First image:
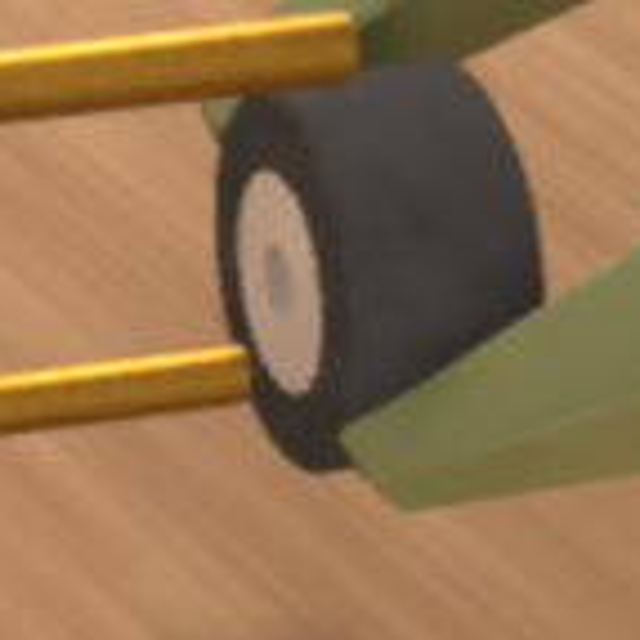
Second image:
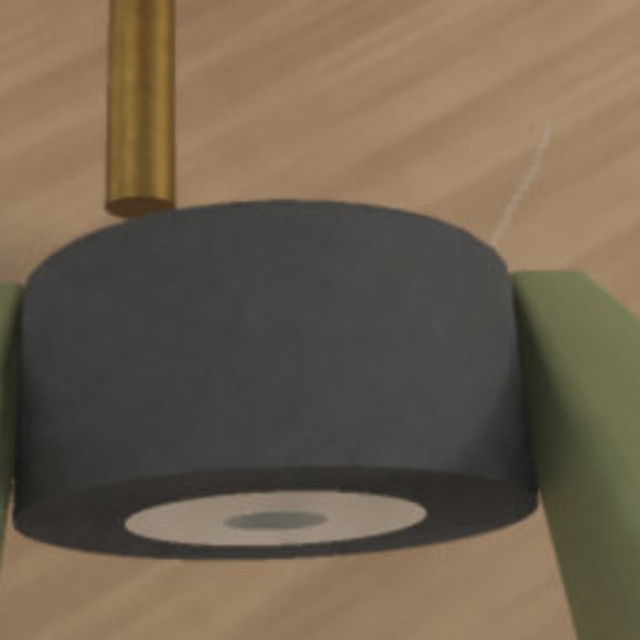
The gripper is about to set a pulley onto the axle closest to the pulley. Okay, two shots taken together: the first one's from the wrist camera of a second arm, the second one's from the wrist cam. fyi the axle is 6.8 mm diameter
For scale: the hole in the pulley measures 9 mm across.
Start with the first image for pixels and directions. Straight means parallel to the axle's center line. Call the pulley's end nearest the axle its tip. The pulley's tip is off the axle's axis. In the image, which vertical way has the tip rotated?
Down

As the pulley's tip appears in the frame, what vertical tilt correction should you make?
Tip tilted up

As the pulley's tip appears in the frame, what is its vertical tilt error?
Tip tilted down

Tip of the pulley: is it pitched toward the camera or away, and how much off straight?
Away, 2°

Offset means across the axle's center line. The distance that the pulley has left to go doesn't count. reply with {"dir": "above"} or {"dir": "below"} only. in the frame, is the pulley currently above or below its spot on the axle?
{"dir": "above"}

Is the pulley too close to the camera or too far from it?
Too far

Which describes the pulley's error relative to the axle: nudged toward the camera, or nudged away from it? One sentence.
It's nudged away from the camera.
